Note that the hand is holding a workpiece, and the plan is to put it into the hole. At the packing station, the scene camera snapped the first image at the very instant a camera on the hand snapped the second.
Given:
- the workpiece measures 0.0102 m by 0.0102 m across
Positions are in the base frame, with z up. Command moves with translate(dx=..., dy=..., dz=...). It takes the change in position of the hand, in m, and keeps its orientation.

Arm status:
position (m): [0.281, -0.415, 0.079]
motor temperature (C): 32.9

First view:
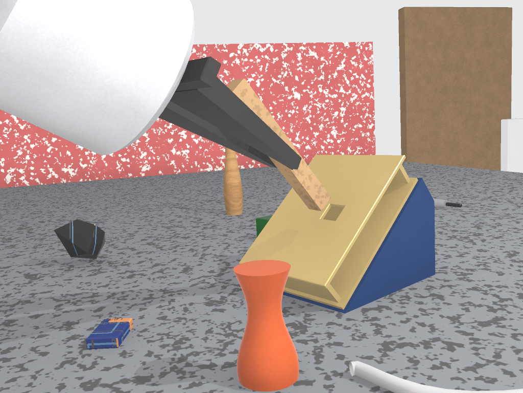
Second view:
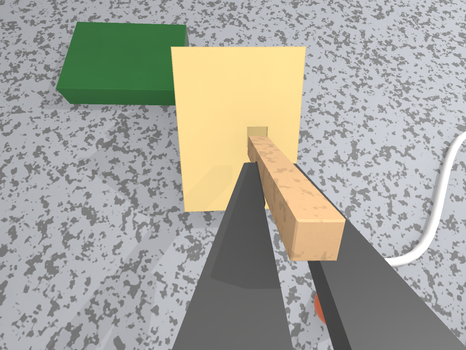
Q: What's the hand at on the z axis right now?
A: 0.079 m
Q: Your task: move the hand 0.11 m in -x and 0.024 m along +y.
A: translate(dx=-0.110, dy=0.024, dz=0.000)
